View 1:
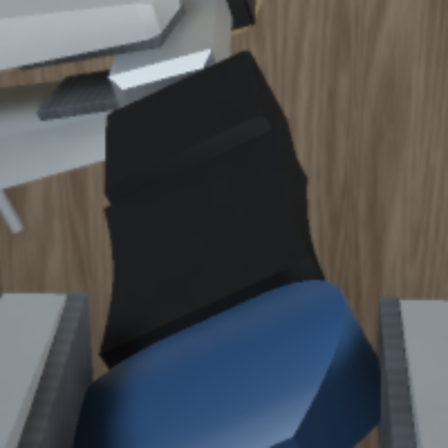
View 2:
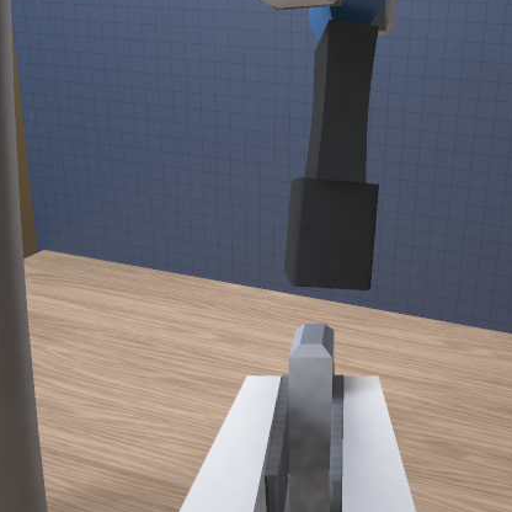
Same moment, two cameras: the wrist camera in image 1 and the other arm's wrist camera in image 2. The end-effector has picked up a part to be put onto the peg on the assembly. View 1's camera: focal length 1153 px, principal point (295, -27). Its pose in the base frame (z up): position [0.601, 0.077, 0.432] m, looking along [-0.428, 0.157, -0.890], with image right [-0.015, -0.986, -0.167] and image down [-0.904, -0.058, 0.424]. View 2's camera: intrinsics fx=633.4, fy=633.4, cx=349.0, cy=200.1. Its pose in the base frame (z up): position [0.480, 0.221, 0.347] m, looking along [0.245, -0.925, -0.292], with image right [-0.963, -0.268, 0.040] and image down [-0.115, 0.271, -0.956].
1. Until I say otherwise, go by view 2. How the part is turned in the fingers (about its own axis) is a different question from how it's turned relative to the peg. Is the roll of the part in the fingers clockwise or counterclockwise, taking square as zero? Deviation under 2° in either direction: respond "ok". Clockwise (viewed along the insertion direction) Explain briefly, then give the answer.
Across its leading end, its midline runs from (286, 277) to (360, 282)
Square in the fingers, that would run from (289, 276) to (359, 284)
So it's rolled about 25° counterclockwise
So: Counterclockwise
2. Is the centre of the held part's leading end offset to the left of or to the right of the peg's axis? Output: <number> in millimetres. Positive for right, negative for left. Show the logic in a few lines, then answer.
Leading end at (323, 280), peg at (312, 333)
Gap along the axis ≈ 8.8 mm
Pushed straight on, it lands at (324, 325)
Its miss has a component of 11.2 px right
Scale that way ≈ 5.38 px/mm
Offset = 11.2 / 5.38 = 2.1 mm
So: 2.1
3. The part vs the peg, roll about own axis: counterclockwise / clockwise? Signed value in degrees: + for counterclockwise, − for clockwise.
9
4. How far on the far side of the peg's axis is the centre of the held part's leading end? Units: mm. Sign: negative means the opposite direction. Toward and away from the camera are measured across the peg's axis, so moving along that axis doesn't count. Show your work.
View 2: leading end at (323, 280), peg at (312, 333)
View 1: leading end at (198, 119), peg at (166, 89)
Let g be the gap along the axis, d the offset away from view 2's camera, and s the offset to the right in view 2
s ≈ 2.1 mm
In view 2 it looks 9.8 mm out along the axis: 0.96 g + 0.29 d = 9.8
In view 1 it looks 5.1 mm across the axis (right is positive): 0.86 d + 0.51 s = 5.1
Solving: g = 8.8 mm, d = 4.7 mm
So: 4.7
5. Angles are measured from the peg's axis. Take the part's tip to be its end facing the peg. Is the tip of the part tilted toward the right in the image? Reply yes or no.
no
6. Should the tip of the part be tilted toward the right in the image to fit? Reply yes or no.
yes
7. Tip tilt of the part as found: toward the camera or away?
As found, the tip is tilted 5° toward the camera.
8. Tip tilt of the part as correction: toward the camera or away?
As correction, the tip should be tilted 5° away from the camera.
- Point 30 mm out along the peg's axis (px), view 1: (146, 194)
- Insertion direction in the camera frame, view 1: [-0.02, -0.34, 0.94]
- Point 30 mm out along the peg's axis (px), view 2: (312, 168)
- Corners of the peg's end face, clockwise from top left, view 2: (304, 323), (324, 323), (321, 344), (299, 344)
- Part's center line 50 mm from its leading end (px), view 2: (345, 16)
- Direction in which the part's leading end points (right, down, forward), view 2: [-0.08, 1.00, -0.01]
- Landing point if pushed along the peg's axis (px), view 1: (201, 92)
